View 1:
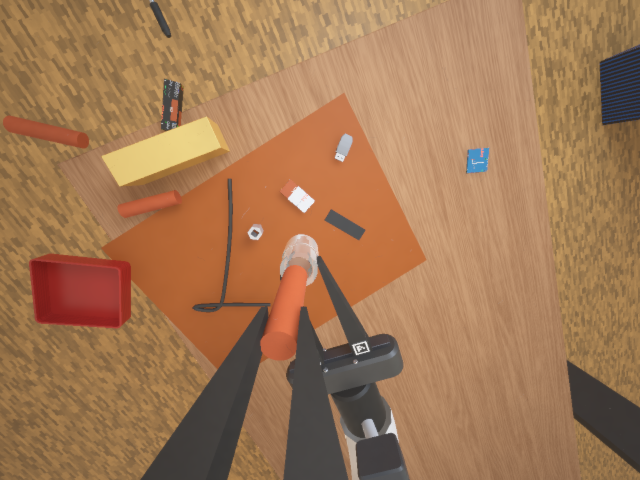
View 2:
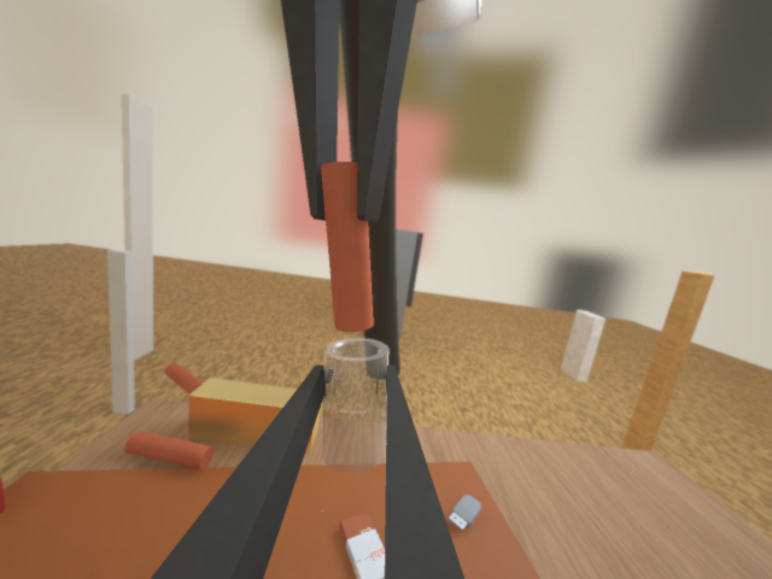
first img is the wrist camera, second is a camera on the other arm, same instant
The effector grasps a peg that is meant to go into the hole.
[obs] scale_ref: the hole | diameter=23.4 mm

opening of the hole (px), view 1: x=298, y=270
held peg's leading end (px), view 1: x=295, y=275
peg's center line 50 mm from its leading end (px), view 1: x=286, y=313
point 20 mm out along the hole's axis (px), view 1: x=297, y=279
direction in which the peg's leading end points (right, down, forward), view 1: [0.02, -0.35, 0.94]
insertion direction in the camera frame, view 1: [-0.03, -0.26, 0.96]
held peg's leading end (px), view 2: x=354, y=325
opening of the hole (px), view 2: x=357, y=348
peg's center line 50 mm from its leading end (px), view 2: x=347, y=227
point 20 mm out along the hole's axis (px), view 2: x=357, y=311
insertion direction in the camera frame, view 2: [-0.04, 0.99, 0.16]
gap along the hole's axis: 12.5 mm
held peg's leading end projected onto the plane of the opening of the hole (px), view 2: x=353, y=347
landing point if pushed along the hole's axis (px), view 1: x=296, y=270
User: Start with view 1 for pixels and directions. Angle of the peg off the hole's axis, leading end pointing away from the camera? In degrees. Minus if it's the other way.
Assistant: -6
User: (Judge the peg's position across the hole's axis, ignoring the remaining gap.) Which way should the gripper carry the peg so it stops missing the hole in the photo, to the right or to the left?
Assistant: It should carry it to the right.
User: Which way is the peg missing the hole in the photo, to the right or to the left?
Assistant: It's missing it to the left.
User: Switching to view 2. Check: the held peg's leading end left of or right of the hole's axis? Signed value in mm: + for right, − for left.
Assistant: -1.8
